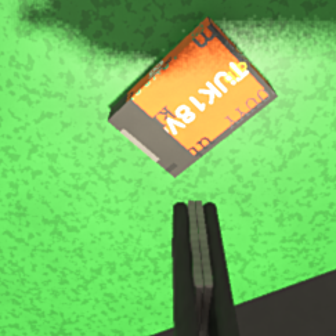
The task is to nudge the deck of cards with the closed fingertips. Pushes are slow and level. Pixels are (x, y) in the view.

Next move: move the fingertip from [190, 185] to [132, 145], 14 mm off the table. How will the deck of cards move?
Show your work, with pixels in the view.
In the view, it goes mostly left.
The center of mass is at [190, 103].
The push's line passes below the center of mass.
Pushing left, below the center of mass, turns it clockwise.
Answer: It slides, and turns clockwise by about 40° (seen from above).
